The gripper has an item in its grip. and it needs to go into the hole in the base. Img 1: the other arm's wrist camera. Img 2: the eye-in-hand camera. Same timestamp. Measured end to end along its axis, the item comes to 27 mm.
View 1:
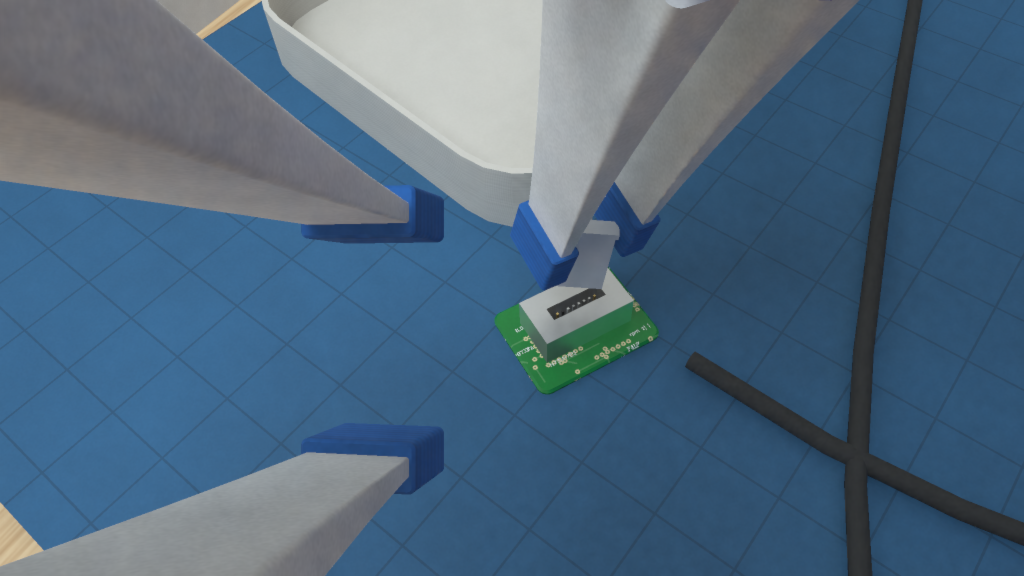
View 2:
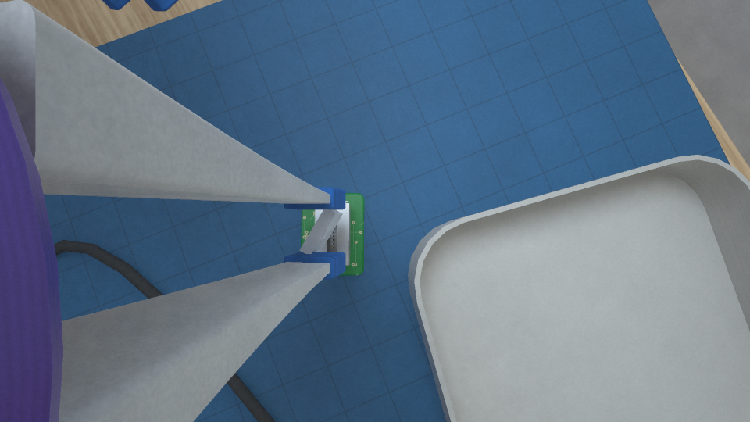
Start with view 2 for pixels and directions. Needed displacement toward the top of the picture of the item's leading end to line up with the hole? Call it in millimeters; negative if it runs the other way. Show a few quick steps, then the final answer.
Leading end at (329, 228), hole at (331, 234)
Gap along the axis ≈ 12.8 mm
Pushed straight in, it lands at (332, 229)
Its miss has a component of 4.7 px toward the top of the picture
Scale that way ≈ 1.92 px/mm
Offset = 4.7 / 1.92 = 2.4 mm
Answer: -2.4

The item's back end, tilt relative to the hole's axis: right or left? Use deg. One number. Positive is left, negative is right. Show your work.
Leading end at (329, 228)
20 mm back along its center line: (320, 230)
If it were straight, that would be at (323, 226)
The difference has a component of 2.7 px left
At about 2.35 px/mm, that's 2.7 / 2.35 = 1.1 mm
Its back end leans asin(1.1 / 20) = 3° that way, so its leading end points right
Answer: 3

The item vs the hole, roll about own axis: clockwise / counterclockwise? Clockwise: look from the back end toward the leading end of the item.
Clockwise

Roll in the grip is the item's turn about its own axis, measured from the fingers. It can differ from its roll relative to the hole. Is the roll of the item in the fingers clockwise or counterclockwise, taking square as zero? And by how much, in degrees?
31° clockwise

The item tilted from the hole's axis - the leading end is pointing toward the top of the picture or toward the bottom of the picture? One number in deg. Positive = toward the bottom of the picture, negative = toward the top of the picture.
-5

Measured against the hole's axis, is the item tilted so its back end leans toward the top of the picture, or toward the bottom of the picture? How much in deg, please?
5° down
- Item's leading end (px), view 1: (570, 281)
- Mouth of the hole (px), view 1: (576, 301)
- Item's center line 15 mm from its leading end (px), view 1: (577, 251)
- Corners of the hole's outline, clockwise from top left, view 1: (546, 309), (597, 284), (605, 294), (554, 320)
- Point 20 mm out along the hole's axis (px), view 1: (578, 264)
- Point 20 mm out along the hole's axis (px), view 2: (327, 233)
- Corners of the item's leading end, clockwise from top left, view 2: (335, 209), (343, 213), (323, 247), (315, 242)
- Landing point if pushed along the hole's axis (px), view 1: (569, 305)
